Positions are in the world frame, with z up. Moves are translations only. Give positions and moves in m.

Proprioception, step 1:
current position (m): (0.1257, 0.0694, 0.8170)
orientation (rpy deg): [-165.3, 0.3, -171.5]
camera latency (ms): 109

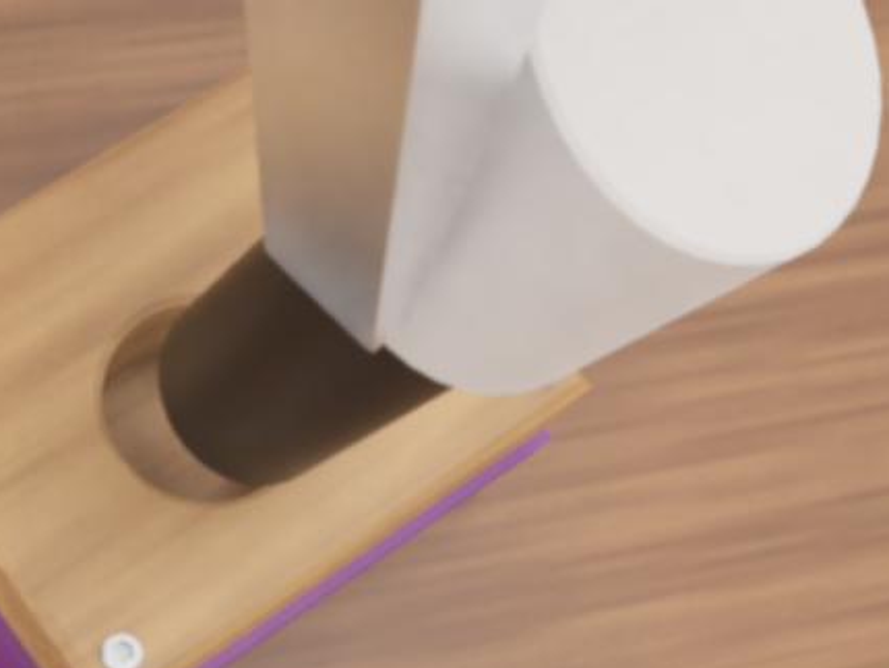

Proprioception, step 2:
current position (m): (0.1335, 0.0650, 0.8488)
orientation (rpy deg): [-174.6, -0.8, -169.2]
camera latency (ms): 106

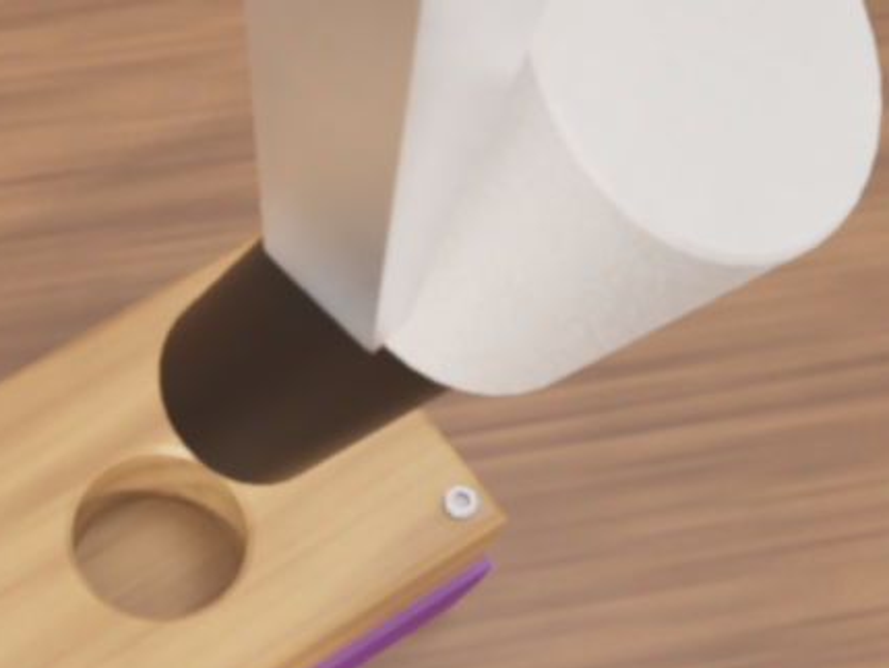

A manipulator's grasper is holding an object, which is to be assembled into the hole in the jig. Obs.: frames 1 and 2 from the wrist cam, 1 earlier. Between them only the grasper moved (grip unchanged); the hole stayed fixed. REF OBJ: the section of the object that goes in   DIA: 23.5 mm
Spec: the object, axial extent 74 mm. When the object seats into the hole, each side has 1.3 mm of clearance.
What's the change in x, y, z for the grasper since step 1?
(0.0078, -0.0044, 0.0318)
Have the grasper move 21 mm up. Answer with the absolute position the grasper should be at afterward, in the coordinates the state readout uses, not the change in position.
(0.1335, 0.0650, 0.8698)
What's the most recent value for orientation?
[-174.6, -0.8, -169.2]
